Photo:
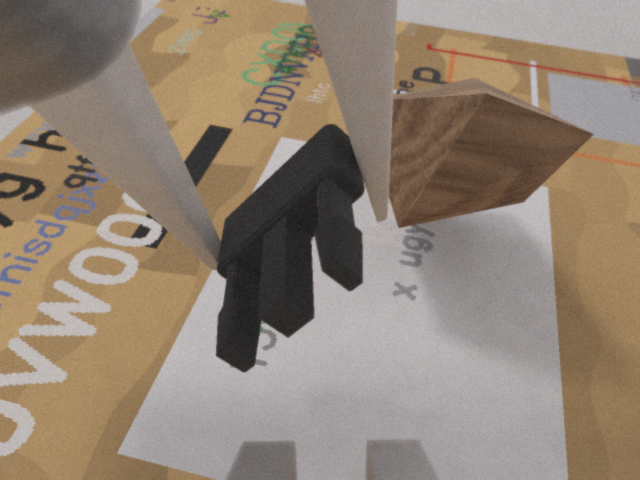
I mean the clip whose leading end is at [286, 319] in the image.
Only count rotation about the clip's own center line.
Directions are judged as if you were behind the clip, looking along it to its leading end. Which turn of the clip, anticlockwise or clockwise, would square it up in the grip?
Anticlockwise

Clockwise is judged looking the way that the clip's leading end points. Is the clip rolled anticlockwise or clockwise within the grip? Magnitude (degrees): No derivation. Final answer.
Clockwise, 27 degrees

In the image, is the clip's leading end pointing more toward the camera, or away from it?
Toward
